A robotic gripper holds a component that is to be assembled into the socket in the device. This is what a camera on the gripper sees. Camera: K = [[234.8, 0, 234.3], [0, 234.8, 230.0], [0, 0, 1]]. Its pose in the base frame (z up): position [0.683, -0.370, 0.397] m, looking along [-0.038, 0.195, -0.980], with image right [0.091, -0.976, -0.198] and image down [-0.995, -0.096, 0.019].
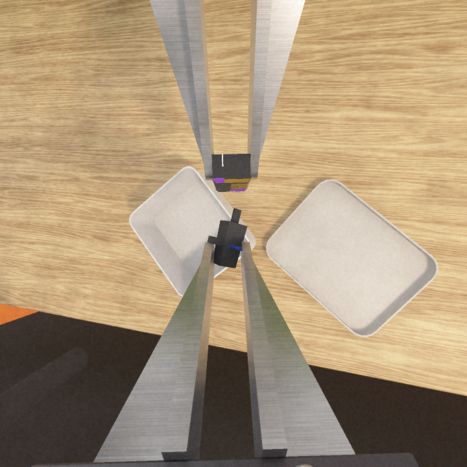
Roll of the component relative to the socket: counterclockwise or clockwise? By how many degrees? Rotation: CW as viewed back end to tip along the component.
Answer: Unclear from this view: probably between 53.0° clockwise and 3.0° counterclockwise. A closer look or another angle would help.

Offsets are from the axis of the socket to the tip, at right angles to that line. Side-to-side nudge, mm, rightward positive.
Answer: -1.6 mm

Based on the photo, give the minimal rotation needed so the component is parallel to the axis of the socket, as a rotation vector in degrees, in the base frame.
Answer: [1, -5, 14]

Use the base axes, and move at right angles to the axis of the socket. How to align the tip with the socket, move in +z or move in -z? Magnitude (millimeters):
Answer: Hard to tell from this view: probably between 3.0 mm +z and 13.0 mm +z. I'd look again from closer, or from another side.

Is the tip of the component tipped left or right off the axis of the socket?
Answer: Right

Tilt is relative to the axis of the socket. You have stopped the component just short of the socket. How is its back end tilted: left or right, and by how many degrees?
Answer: Left, 14.8°

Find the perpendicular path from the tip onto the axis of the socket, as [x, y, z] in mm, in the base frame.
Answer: [0.1, 0.3, 6.6]

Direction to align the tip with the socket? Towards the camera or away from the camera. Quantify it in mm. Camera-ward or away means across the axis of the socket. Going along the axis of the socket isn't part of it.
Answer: Hard to tell from this view: probably between 18.0 mm towards and 4.0 mm towards. I'd look again from closer, or from another side.
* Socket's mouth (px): [234, 187]
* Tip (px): [237, 209]
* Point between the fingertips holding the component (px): [227, 250]
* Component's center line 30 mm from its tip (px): [226, 253]
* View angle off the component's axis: 82.3°
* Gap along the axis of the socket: 13.5 mm
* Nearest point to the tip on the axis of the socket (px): [234, 208]
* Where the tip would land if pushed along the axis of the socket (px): [236, 188]
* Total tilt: 14.9°
